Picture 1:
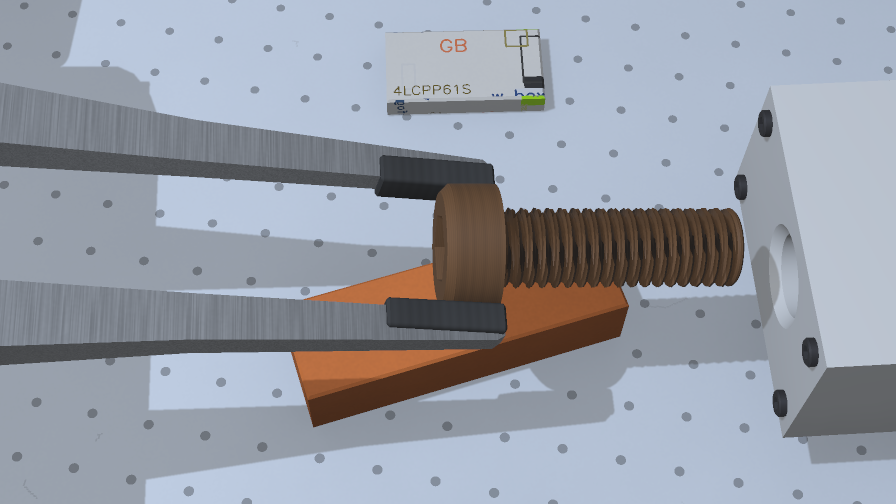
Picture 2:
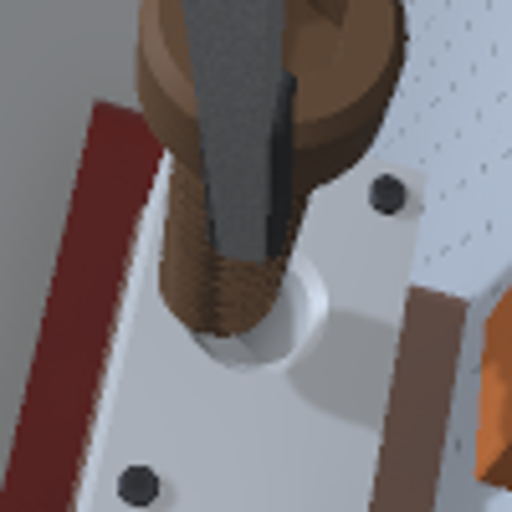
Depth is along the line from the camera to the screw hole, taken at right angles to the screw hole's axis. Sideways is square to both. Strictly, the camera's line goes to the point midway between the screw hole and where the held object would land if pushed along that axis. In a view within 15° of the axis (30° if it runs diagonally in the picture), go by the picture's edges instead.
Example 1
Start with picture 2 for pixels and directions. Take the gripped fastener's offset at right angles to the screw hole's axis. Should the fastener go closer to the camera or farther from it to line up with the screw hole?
Farther
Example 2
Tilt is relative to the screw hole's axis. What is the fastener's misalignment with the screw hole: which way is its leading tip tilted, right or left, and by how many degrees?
Right, 6.1 degrees
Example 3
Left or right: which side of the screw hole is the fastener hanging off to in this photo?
left
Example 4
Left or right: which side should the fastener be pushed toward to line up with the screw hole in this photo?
right
